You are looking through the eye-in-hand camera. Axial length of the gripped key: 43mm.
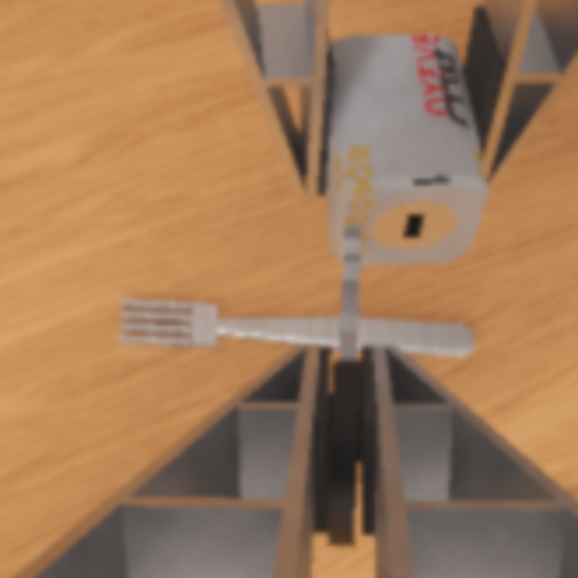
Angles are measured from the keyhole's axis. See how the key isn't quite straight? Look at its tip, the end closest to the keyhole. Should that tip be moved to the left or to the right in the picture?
Left
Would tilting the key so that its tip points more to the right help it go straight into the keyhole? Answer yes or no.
no
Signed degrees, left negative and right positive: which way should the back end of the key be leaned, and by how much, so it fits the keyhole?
+8°
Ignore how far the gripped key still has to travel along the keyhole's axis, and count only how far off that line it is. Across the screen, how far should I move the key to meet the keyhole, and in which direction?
8 mm to the right
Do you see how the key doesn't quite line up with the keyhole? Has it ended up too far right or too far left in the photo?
It's ended up too far left.
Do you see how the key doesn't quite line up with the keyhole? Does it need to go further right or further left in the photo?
It needs to go further right.
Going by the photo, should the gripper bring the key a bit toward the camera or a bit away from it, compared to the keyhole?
A bit away from the camera, 6 mm.
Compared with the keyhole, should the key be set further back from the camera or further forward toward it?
Further back
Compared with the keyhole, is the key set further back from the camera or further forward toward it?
Further forward
